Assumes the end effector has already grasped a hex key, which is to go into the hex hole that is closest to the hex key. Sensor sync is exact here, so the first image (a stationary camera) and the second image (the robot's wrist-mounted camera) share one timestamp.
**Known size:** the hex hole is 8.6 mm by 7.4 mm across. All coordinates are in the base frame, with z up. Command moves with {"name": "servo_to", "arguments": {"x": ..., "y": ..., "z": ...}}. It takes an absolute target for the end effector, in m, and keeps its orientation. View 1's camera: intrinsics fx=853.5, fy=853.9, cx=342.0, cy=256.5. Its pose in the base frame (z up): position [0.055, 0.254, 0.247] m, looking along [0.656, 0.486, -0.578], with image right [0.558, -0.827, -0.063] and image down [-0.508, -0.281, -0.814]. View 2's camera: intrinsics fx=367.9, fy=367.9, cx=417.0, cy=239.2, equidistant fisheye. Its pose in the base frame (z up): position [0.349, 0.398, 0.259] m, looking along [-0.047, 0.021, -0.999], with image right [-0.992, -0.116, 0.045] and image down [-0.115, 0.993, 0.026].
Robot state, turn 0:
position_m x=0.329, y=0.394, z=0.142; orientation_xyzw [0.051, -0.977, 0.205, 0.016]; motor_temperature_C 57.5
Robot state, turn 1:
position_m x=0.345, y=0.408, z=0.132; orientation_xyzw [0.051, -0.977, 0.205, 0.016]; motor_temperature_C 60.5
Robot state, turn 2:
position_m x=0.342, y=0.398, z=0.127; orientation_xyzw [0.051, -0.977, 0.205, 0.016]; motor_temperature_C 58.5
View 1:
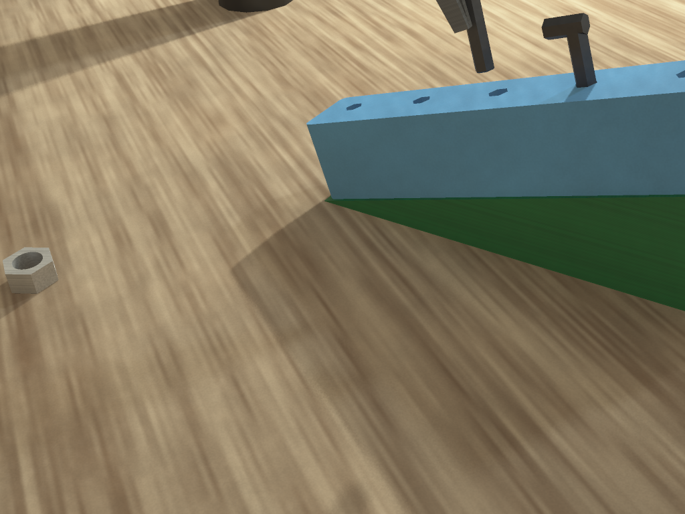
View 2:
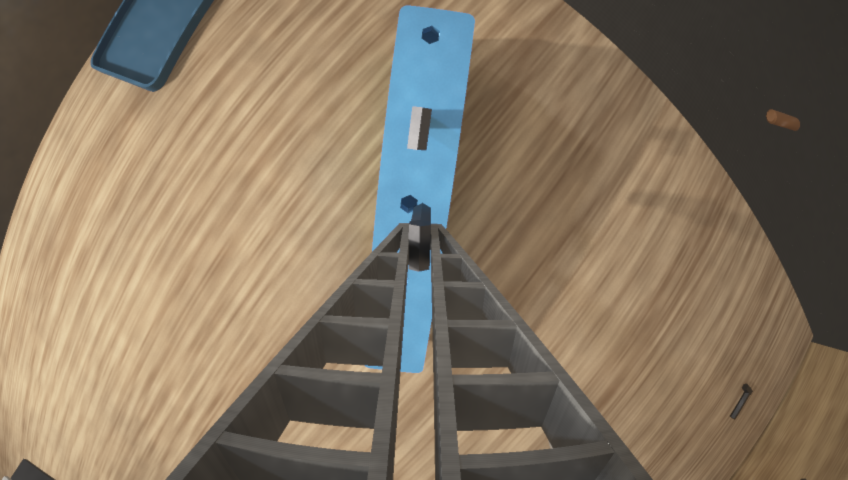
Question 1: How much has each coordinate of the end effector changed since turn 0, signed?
x=0.013, y=0.004, z=-0.015
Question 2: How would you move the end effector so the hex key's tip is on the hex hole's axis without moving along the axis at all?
{"name": "servo_to", "arguments": {"x": 0.348, "y": 0.398, "z": 0.127}}
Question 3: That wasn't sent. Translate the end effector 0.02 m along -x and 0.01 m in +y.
{"name": "servo_to", "arguments": {"x": 0.322, "y": 0.408, "z": 0.127}}
